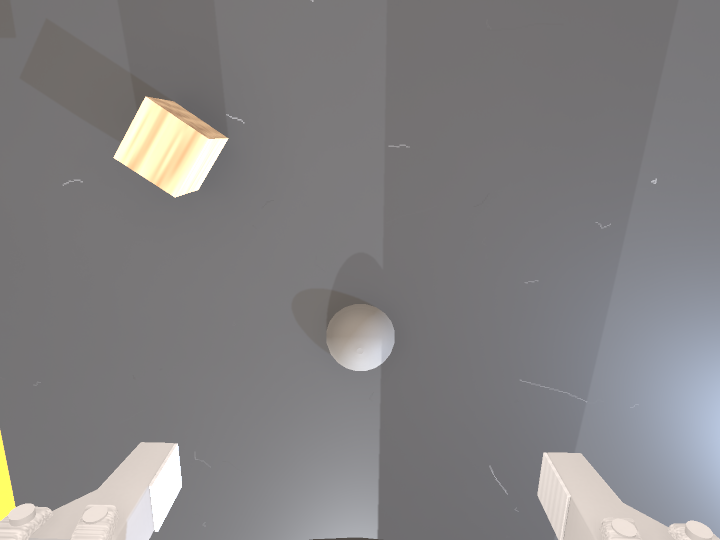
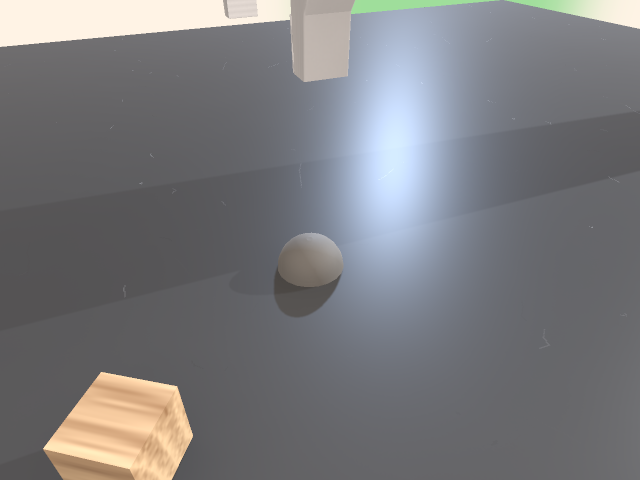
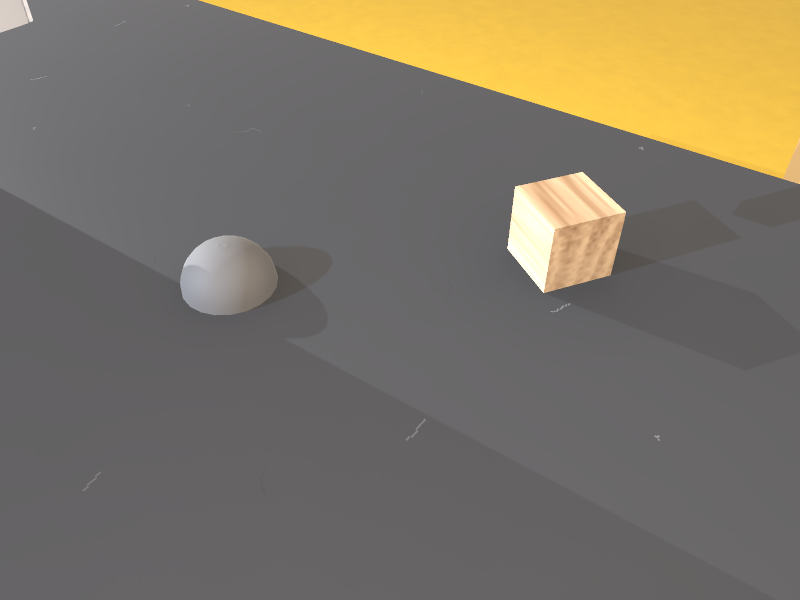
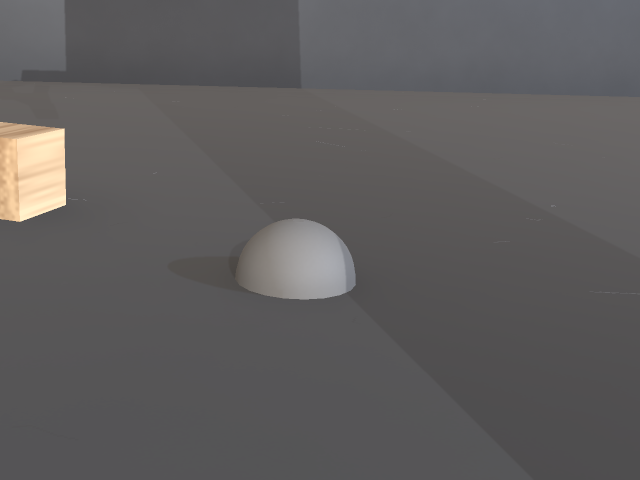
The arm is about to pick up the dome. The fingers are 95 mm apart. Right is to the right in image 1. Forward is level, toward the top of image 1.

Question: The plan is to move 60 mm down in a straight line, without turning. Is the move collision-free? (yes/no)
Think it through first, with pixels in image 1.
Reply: Path of the gripper's tip: [359, 469] to [361, 363]
Height above the table: 111 mm to 51 mm
Nothing is in the way.
Answer: yes
